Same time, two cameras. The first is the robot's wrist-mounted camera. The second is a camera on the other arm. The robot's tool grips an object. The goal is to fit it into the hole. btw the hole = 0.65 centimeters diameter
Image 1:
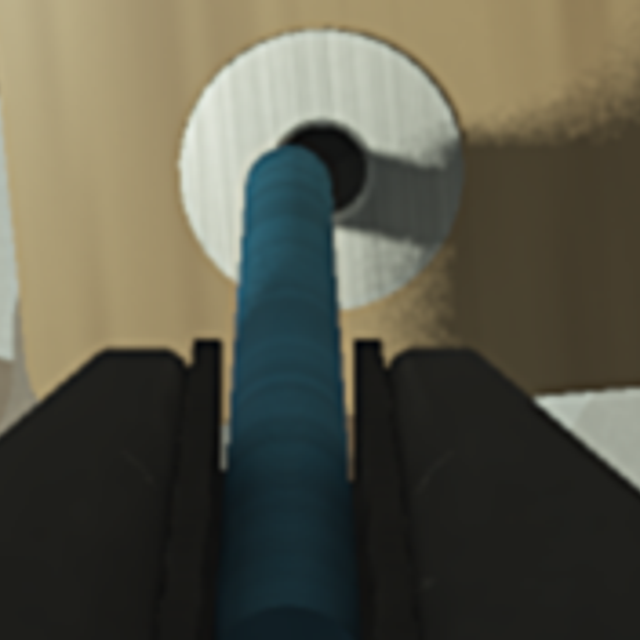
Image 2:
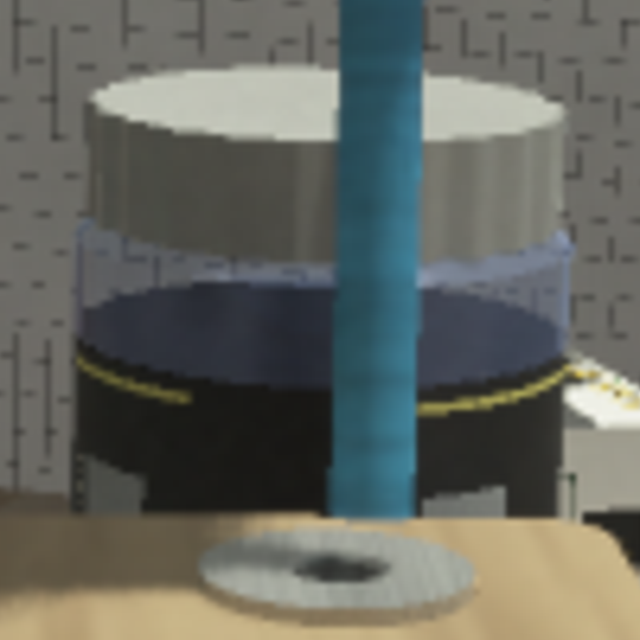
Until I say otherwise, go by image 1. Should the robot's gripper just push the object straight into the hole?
Not yet. Tilt the object's back end 5° up in the image, pivoting on its tip. Shift the object 2.4 mm right and 0.5 mm up in the image. Then guide it straight in.
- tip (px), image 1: (287, 188)
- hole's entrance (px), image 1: (321, 171)
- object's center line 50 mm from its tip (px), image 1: (287, 467)
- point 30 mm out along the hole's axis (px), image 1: (323, 260)
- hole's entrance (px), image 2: (337, 567)
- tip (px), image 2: (371, 514)
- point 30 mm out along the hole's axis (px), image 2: (349, 155)
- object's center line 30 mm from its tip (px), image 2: (380, 96)
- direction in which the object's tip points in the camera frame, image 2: [-0.01, 0.98, 0.18]
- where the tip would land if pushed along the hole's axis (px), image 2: (369, 566)
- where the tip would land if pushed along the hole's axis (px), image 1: (288, 178)
